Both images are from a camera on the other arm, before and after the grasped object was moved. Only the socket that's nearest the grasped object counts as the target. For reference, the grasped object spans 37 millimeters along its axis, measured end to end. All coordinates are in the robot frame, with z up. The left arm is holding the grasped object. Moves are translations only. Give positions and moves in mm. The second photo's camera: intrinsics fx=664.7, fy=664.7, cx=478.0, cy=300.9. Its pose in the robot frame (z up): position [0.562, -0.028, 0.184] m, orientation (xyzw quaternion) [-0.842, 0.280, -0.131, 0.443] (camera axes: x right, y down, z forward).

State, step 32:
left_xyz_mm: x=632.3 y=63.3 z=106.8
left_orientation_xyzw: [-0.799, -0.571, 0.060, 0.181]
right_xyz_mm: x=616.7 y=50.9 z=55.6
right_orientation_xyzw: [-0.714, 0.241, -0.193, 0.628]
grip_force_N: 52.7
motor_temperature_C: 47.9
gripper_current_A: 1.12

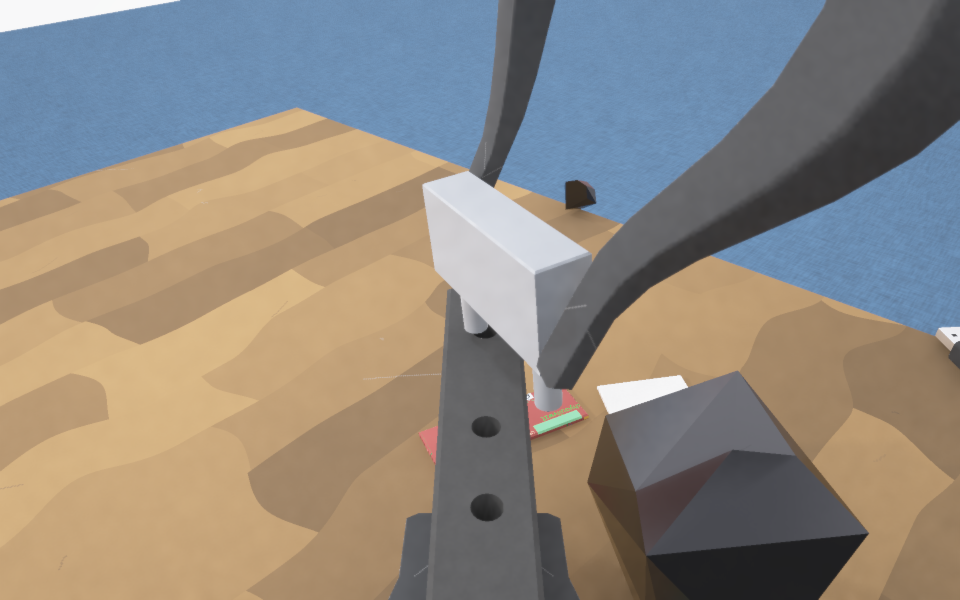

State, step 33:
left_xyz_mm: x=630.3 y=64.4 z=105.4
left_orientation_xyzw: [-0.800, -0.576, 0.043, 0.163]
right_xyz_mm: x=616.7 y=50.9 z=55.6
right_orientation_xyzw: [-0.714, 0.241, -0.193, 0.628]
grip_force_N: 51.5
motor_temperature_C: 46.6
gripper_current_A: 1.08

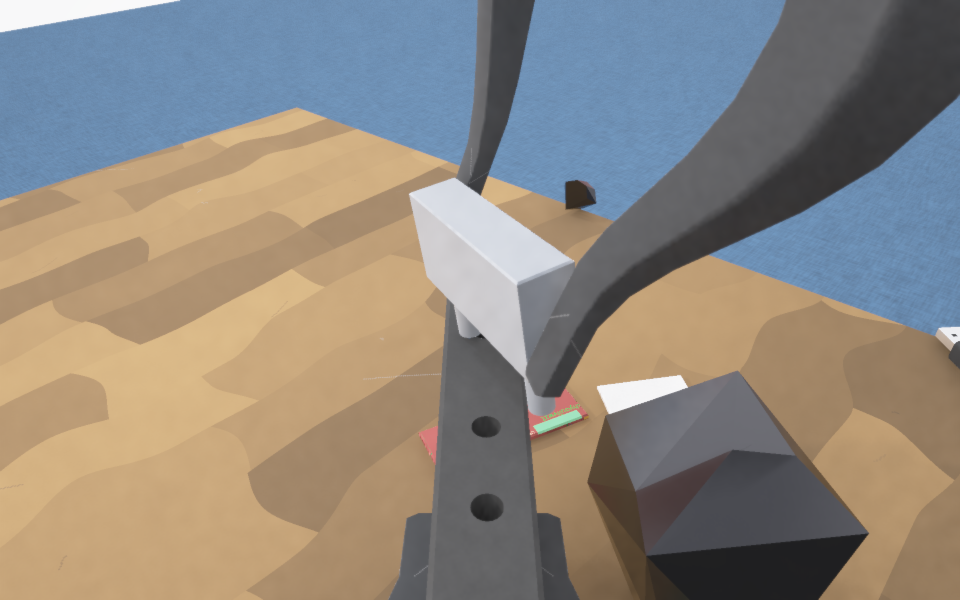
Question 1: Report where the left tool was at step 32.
x=632.3 y=63.3 z=106.8
